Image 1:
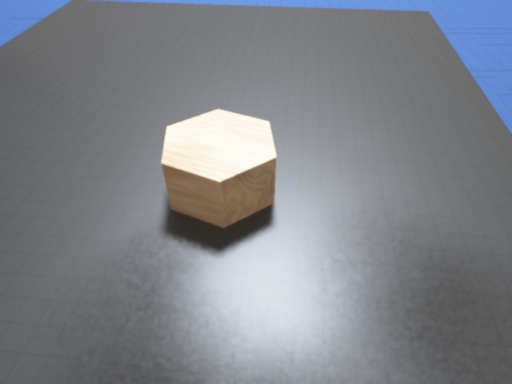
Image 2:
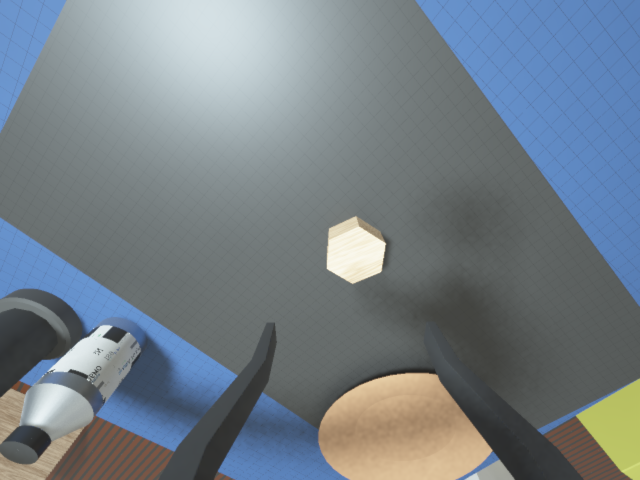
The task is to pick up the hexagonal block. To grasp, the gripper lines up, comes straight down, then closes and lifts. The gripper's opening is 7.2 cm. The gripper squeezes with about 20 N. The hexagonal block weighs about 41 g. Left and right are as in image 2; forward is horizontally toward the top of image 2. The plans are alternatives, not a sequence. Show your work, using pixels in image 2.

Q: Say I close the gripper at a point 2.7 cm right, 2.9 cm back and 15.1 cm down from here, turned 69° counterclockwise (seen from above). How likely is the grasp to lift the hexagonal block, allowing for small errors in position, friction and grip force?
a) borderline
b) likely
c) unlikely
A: Open fingertips: [351, 280] and [380, 218]
Their height above the table: 1.6 cm
Way in: clear.
The fingers overlap it by 1.3 cm from their tips.
Width at the pads: 5.4 cm
Once gripped, the pads press on it about 5° from head-on.
Weight: about 41 g
Center of mass: [354, 249], 1.0 cm horizontally from the middle of where it's gripped
The pads can hold that.
Answer: b

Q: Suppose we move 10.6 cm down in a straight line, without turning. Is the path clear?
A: Path of the gripper's tip: [349, 332] to [340, 242]
Height above the table: 16.7 cm to 6.0 cm
Nothing is in the way.
Answer: Yes

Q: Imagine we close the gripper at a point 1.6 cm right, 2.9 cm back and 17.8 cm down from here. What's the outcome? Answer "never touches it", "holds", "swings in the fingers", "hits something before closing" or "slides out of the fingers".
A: Open fingertips: [318, 240] and [385, 239]
Their height above the table: -1.2 cm
Way in: a finger hits the table at [391, 249].
Answer: hits something before closing

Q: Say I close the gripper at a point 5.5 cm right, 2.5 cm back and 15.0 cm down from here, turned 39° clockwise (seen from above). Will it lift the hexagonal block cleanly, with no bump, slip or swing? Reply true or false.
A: Open fingertips: [366, 227] and [421, 268]
Their height above the table: 1.7 cm
Way in: a finger hits the hexagonal block at [360, 234].
Answer: false

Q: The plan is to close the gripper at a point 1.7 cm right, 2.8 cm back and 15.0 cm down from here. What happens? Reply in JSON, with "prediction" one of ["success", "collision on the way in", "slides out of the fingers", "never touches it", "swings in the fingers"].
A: Open fingertips: [318, 251] and [391, 250]
Their height above the table: 1.6 cm
Way in: clear.
The fingers overlap it by 1.3 cm from their tips.
Width at the pads: 5.2 cm
Once gripped, the pads press on it about 5° from head-on.
Weight: about 41 g
Center of mass: [354, 249], 0.1 cm horizontally from the middle of where it's gripped
The pads can hold that.
Answer: {"prediction": "success"}
